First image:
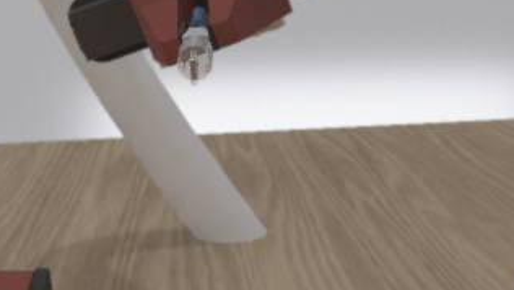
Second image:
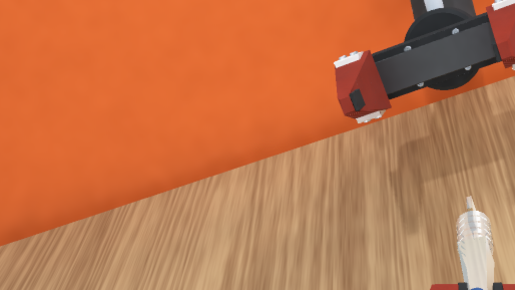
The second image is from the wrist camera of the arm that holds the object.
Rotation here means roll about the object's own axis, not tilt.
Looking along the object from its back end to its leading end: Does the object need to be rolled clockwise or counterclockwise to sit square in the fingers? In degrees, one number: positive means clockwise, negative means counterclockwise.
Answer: 17
